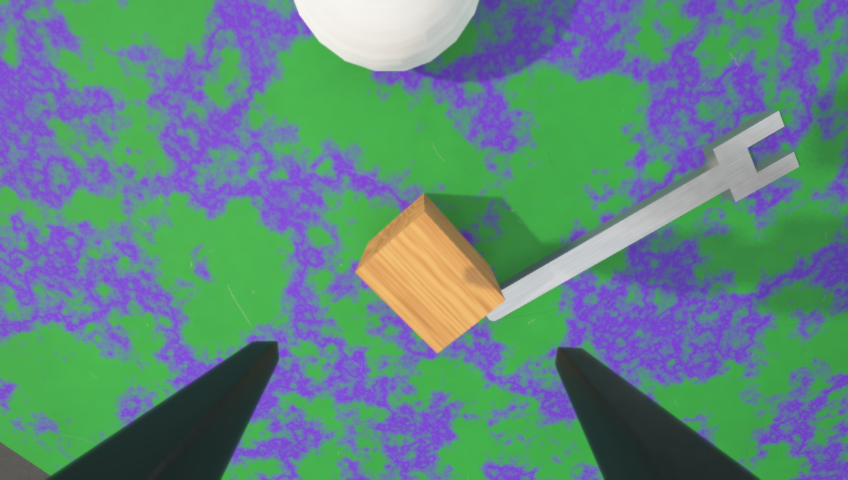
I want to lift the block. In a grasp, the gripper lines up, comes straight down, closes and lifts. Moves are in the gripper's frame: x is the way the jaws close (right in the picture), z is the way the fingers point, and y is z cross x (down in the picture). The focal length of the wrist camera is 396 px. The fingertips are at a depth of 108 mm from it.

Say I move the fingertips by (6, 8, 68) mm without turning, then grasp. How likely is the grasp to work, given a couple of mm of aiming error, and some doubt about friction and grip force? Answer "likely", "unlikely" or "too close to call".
too close to call

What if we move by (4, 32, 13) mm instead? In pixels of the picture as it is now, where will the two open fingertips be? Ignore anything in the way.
(313, 414) and (545, 418)

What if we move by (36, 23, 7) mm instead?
(409, 404) and (655, 409)

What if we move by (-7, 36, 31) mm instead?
(296, 387) and (499, 391)

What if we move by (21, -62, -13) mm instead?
(335, 114) and (720, 124)

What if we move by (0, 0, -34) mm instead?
(217, 448) and (612, 455)

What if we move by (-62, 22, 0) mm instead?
(68, 413) and (333, 418)

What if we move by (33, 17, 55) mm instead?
(406, 313) and (586, 317)

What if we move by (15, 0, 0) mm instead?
(332, 351) and (609, 357)
